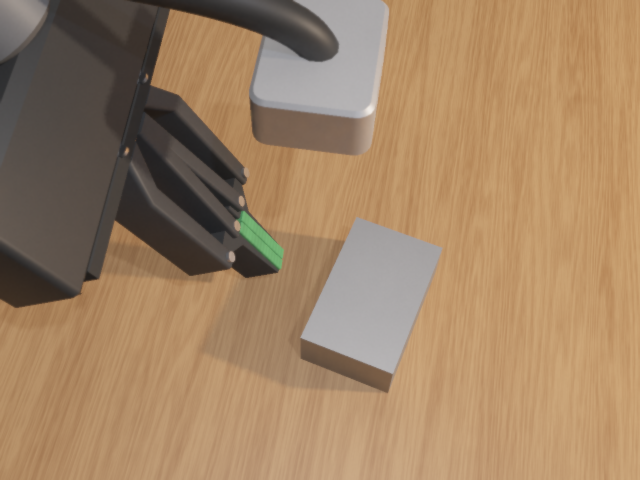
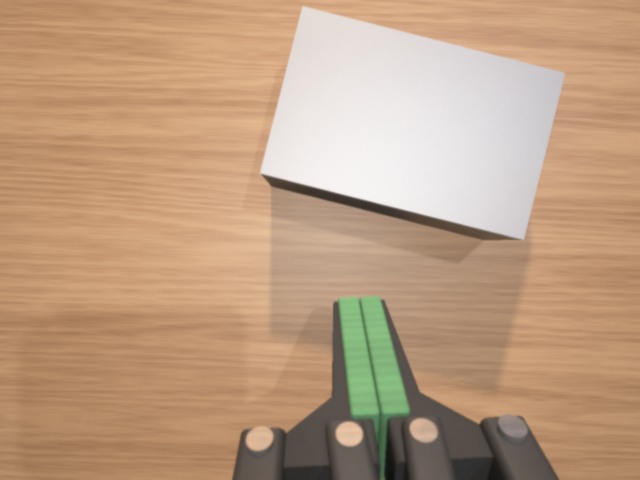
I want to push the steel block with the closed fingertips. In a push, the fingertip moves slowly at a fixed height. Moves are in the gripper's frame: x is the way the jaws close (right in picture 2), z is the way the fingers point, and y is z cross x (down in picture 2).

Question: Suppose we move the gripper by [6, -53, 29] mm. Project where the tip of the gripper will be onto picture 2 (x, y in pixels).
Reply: [370, 105]

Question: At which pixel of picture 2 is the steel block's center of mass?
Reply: [403, 135]

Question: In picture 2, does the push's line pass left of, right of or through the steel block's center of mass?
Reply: Left of it

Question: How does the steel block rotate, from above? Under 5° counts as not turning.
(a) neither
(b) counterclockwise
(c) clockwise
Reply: c

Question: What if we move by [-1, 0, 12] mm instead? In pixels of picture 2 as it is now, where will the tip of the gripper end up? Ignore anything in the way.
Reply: [350, 300]

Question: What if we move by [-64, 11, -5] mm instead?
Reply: [124, 382]

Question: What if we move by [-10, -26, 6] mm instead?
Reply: [318, 235]
